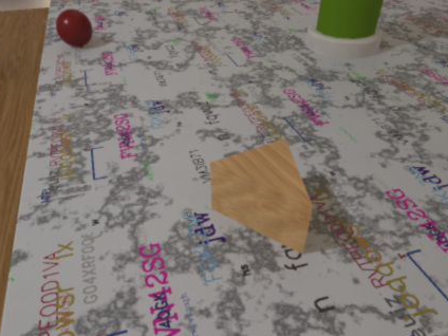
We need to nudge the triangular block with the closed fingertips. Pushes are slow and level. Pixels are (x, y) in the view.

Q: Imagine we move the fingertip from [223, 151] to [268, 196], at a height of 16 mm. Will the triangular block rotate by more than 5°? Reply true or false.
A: false
